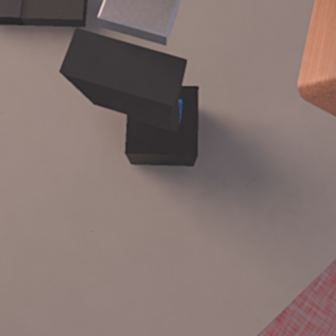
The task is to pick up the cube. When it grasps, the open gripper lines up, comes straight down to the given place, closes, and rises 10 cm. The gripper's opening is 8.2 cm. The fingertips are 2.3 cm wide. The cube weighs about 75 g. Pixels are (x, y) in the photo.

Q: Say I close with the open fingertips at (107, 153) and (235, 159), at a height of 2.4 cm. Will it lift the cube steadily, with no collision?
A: Yes
